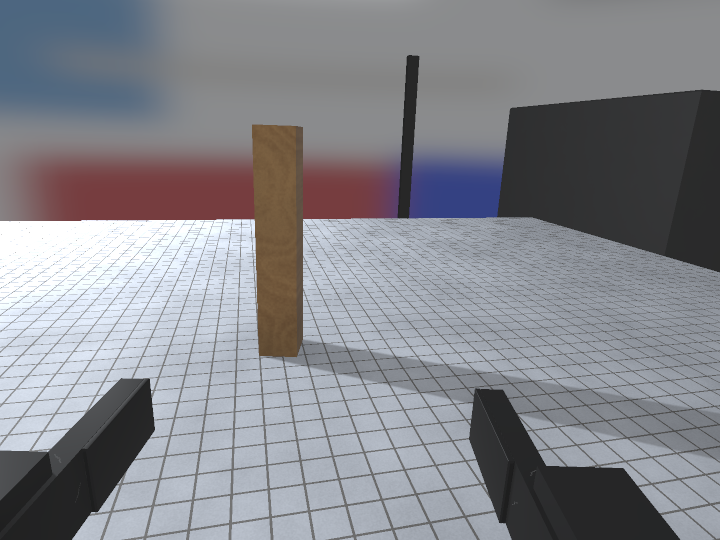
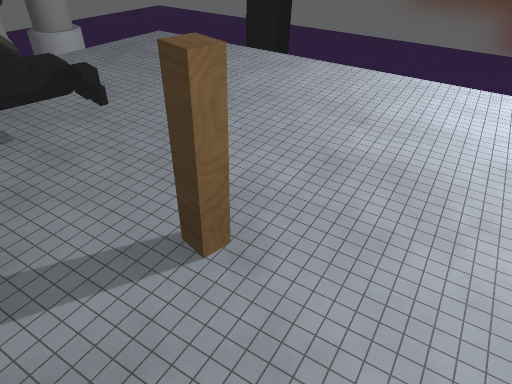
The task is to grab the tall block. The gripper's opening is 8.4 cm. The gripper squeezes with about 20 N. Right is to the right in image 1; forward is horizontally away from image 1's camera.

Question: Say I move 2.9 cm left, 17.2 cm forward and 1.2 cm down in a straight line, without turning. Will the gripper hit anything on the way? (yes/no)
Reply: no
